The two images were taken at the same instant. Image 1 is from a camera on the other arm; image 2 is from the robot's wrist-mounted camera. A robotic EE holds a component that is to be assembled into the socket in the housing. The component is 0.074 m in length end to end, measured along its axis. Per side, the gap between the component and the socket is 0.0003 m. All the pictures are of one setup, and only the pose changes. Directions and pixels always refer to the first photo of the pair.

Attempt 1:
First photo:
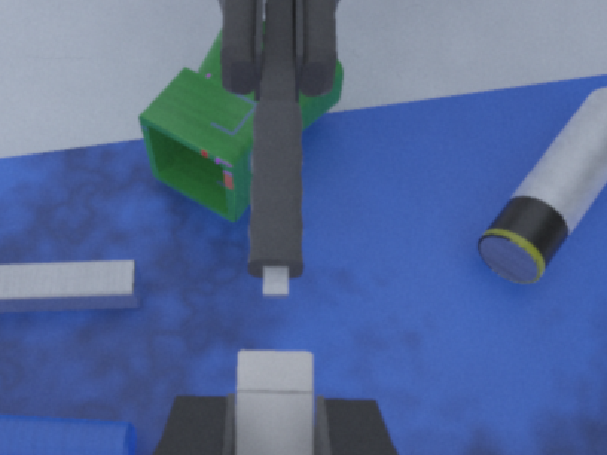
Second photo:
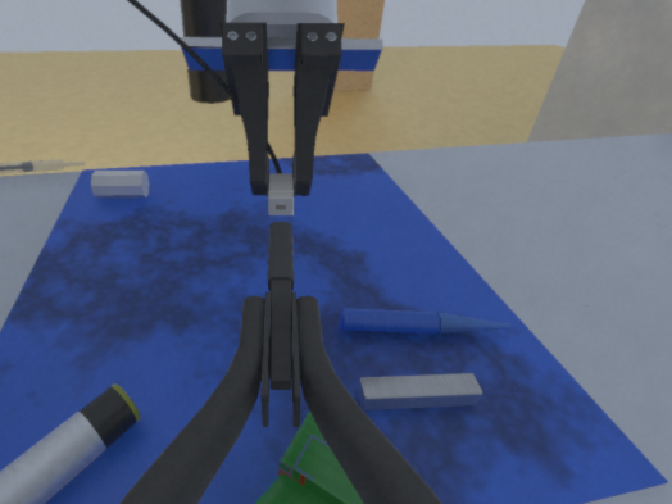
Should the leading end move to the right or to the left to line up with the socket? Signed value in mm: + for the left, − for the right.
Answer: 0.0
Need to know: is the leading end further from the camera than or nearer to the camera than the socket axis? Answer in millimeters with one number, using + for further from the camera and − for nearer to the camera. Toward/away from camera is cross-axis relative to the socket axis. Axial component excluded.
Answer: 1.2
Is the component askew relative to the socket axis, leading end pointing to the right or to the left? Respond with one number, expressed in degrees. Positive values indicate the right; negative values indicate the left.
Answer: 0
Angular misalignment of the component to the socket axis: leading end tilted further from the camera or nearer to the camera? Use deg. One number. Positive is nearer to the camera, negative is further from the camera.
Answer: 0
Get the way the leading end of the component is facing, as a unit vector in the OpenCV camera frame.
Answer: [-0.02, 0.88, -0.48]

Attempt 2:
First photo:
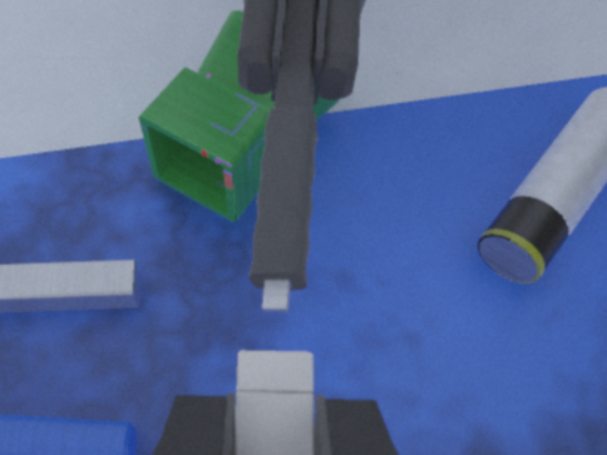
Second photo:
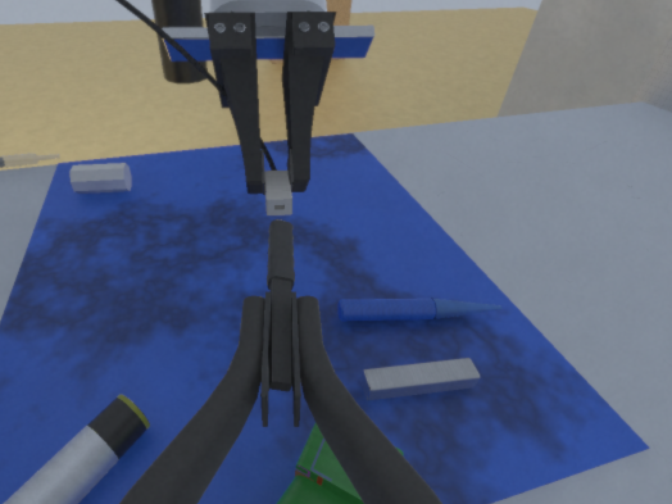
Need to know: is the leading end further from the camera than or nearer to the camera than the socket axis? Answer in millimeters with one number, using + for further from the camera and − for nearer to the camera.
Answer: 1.3
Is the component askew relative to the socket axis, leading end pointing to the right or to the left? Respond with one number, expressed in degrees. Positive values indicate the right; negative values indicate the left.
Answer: -4
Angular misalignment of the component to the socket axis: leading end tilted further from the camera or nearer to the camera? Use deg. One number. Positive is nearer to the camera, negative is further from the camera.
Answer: -3
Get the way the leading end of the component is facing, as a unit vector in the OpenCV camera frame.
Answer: [-0.10, 0.90, -0.43]
